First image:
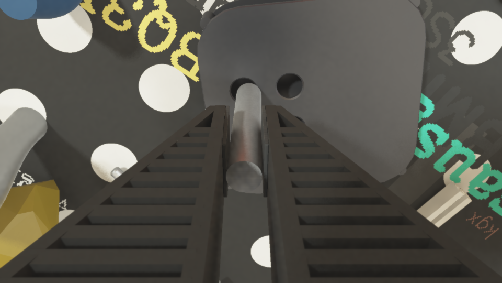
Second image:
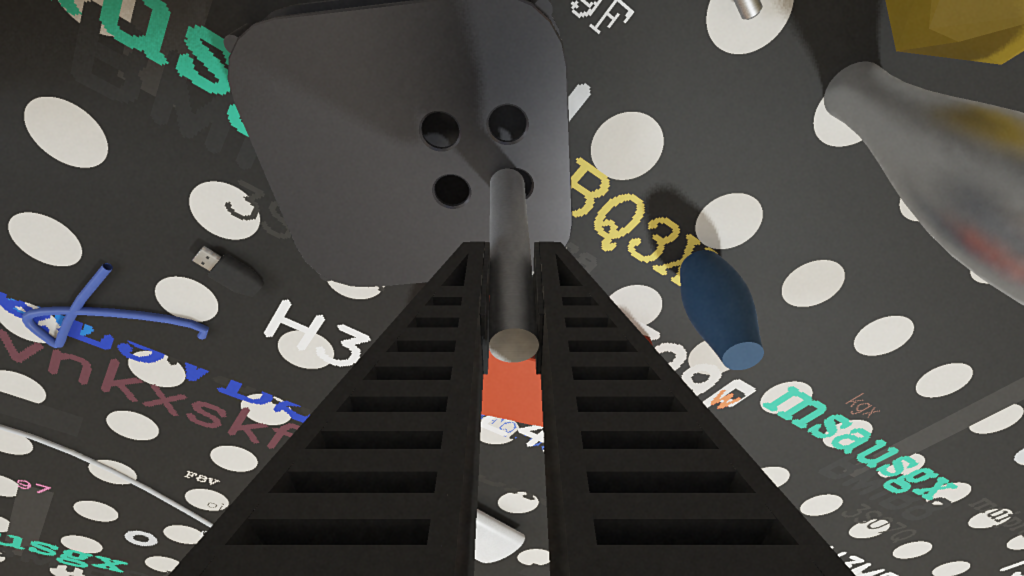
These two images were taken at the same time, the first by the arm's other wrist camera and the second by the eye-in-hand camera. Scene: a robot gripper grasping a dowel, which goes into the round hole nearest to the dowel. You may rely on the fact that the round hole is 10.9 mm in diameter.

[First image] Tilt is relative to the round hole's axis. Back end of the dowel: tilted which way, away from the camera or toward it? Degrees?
Toward the camera, 2°
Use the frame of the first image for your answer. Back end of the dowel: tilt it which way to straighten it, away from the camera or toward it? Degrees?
Away from the camera, 2°
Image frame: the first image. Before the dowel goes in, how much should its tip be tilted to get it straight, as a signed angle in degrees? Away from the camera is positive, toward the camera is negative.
-2°
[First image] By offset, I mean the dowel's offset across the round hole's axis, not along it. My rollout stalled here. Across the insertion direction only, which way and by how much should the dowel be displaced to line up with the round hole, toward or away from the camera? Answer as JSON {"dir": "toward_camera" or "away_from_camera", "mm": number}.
{"dir": "toward_camera", "mm": 1.3}
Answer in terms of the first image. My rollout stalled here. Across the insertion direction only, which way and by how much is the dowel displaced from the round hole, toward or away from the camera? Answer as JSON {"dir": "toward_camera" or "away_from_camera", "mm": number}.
{"dir": "away_from_camera", "mm": 1.3}
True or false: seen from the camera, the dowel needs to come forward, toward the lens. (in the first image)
True
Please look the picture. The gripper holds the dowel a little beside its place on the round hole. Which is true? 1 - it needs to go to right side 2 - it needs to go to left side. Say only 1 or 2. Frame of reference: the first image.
2
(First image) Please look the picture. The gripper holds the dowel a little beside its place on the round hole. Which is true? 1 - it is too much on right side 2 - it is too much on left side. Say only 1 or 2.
1
